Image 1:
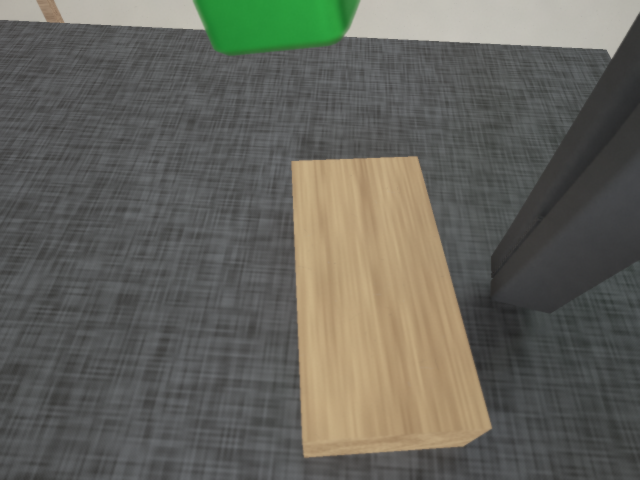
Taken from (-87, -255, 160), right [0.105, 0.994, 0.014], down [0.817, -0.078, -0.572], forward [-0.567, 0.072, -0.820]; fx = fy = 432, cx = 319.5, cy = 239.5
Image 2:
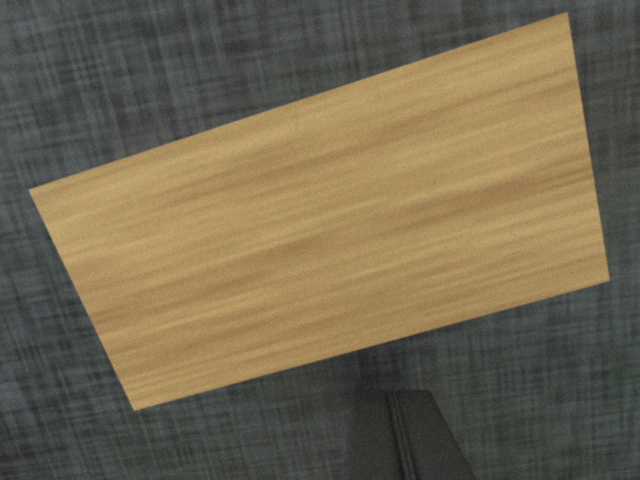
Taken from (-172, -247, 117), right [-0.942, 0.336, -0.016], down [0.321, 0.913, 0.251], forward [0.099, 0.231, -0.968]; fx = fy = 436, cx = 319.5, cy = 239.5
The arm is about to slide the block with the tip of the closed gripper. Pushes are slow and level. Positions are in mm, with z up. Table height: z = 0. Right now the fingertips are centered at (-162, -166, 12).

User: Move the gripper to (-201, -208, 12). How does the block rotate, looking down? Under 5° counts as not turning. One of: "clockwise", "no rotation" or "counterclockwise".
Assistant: counterclockwise
